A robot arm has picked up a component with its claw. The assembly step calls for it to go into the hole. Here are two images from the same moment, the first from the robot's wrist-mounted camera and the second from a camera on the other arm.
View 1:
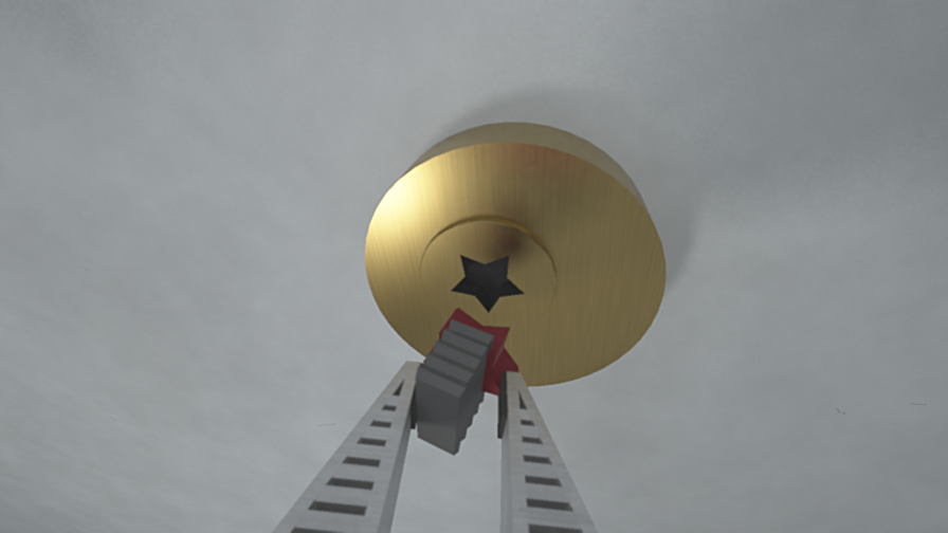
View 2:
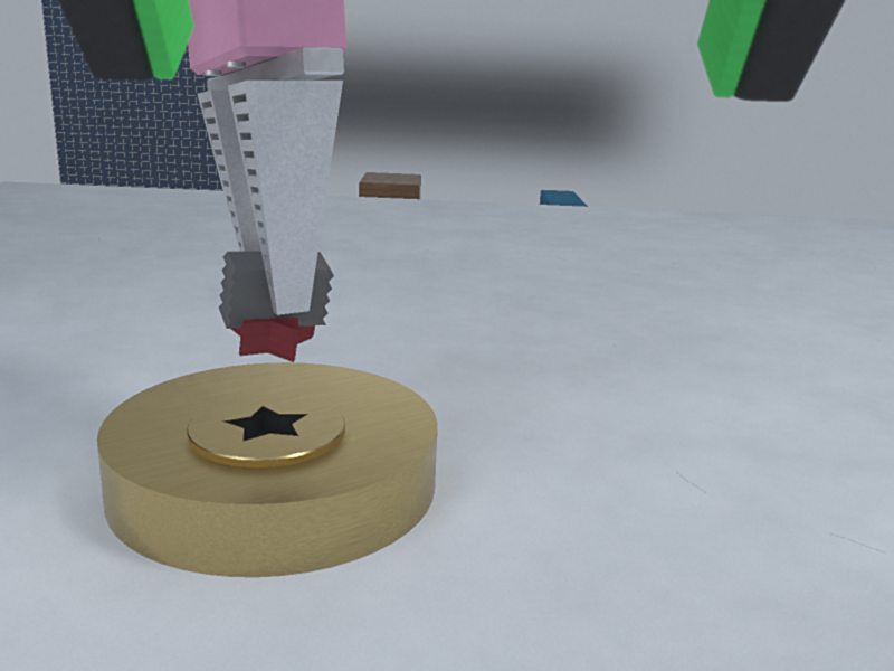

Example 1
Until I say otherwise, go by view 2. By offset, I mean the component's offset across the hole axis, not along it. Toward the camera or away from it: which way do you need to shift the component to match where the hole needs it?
Toward

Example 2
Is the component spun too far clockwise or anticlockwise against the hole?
clockwise

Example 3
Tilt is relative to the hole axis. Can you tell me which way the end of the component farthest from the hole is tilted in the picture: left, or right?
Right

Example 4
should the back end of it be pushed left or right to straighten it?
left

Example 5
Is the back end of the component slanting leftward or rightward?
It slants rightward.

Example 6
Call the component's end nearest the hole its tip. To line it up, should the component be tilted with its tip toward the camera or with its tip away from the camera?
Tilt it 13° with its tip toward the camera.

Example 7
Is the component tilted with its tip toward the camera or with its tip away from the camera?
It's tilted 13° with its tip away from the camera.

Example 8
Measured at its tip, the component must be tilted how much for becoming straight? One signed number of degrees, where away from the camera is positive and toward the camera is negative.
-13°

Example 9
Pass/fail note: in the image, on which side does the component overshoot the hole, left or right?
Right

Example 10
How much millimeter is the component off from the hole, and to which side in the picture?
1 mm to the right

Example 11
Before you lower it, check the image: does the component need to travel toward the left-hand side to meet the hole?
Yes
